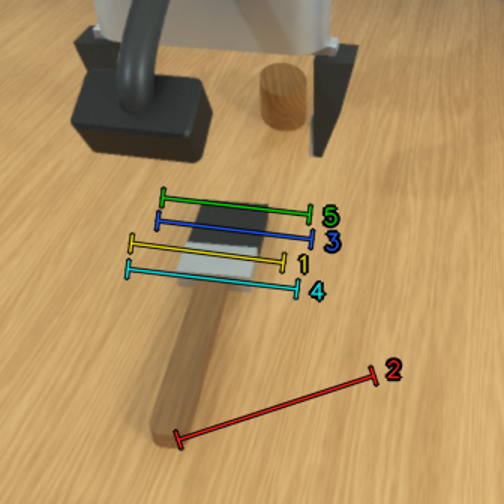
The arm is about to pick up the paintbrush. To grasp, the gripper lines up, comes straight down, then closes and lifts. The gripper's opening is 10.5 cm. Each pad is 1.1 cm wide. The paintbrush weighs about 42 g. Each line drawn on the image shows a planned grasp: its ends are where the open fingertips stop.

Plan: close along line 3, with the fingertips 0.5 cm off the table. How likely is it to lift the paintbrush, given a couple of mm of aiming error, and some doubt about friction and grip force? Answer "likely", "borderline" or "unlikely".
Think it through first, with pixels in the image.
Open fingertips: (157, 220) and (311, 239)
Way in: clear.
The fingers overlap it by 0.7 cm from their tips.
Width at the pads: 4.5 cm
Once gripped, the pads press on it head-on.
Weight: about 42 g
Center of mass: (213, 282), 5.1 cm horizontally from the middle of where it's gripped
The pads can hold that.
Answer: likely
